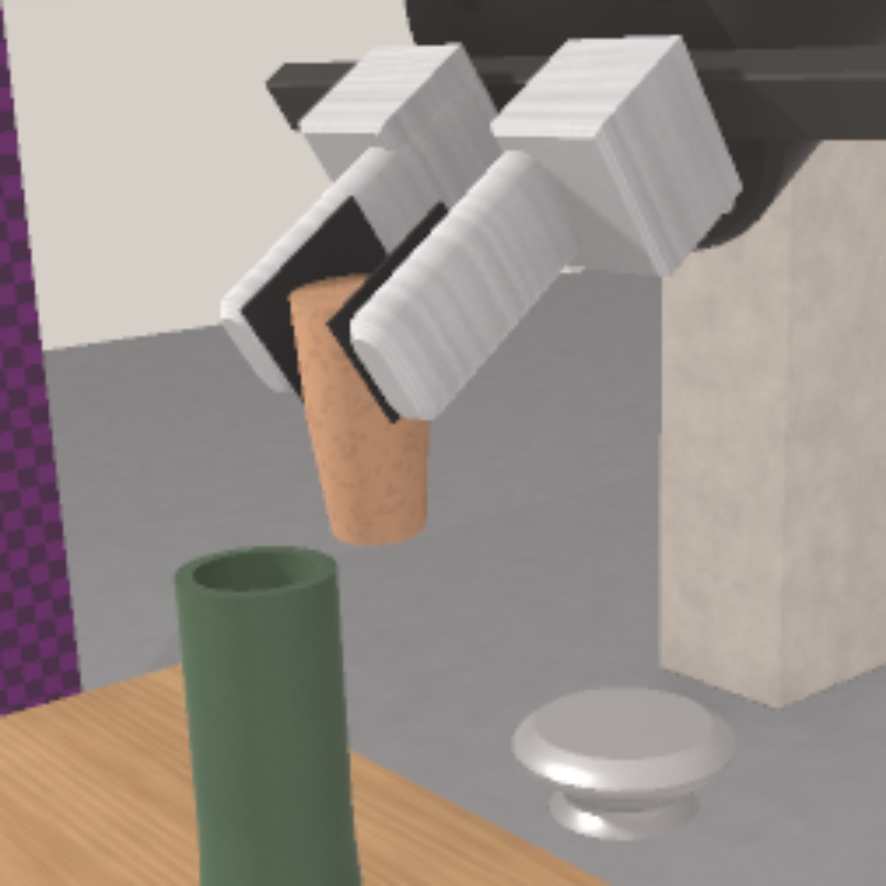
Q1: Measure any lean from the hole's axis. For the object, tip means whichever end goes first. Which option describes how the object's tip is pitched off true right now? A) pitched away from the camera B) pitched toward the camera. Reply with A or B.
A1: A
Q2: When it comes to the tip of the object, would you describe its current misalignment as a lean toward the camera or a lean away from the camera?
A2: Away
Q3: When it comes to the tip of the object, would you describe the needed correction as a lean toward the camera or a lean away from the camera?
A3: Toward
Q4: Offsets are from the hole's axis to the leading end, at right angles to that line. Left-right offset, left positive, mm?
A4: -16.1 mm
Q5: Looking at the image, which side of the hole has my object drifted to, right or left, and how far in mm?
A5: Right, 16.1 mm
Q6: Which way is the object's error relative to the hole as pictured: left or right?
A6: Right
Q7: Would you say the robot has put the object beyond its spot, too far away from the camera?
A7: Yes
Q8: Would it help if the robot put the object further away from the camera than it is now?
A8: No
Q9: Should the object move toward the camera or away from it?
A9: toward
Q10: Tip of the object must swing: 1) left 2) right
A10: 1
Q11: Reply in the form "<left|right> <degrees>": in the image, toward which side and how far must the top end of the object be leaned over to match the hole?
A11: right 2
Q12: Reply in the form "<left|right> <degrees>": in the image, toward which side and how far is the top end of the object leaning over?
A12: left 2
